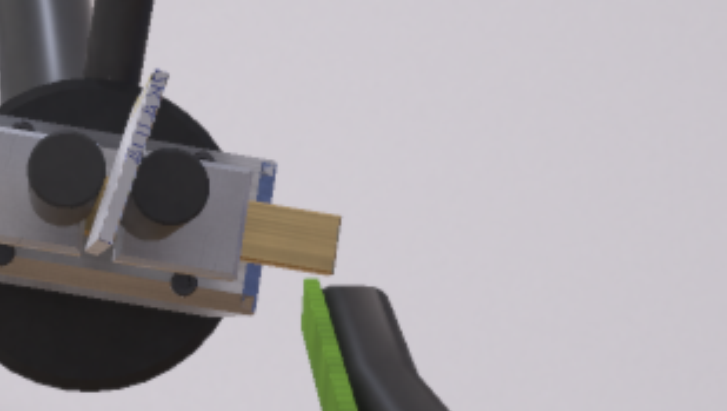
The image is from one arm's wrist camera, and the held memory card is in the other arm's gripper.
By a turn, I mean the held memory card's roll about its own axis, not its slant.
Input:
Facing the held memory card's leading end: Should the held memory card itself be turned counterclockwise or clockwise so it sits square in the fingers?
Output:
counterclockwise
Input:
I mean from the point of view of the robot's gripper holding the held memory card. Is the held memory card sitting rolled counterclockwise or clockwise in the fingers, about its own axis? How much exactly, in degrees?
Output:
counterclockwise, 9°
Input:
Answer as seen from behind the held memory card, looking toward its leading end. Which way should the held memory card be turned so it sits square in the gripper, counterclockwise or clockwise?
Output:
clockwise
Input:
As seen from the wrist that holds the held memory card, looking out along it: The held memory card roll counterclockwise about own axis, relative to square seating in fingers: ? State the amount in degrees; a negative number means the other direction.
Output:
+9
